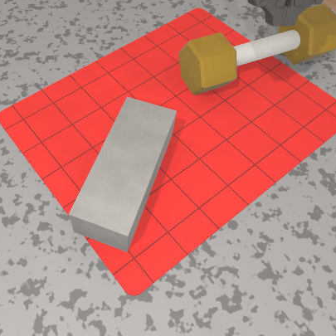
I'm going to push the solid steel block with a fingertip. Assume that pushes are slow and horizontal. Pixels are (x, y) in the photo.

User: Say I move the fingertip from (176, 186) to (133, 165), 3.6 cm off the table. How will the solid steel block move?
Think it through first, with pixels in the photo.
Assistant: In the photo, it goes mostly left.
The center of mass is at (127, 169). Projected to the push's height, it's at (127, 161).
The push's line passes through the center of mass.
Pushing left, through the center of mass, slides it with almost no turn.
Answer: It slides along with almost no turn.
